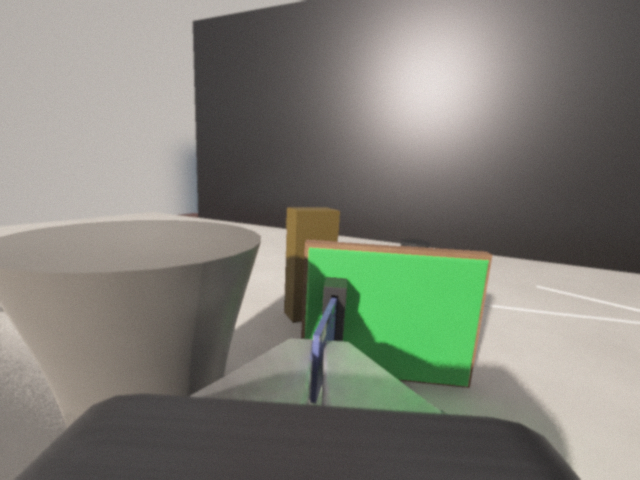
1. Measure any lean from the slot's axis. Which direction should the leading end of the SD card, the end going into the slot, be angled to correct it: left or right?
left

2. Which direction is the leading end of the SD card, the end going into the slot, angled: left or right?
right
